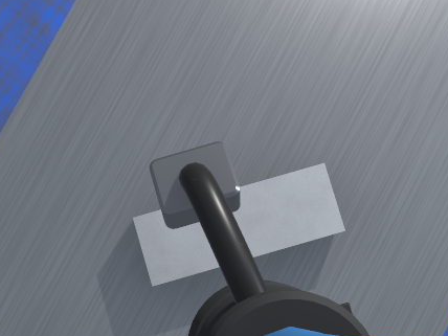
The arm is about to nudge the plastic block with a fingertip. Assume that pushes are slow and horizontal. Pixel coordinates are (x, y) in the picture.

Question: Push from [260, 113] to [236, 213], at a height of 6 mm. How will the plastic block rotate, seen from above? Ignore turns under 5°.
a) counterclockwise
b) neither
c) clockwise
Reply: b
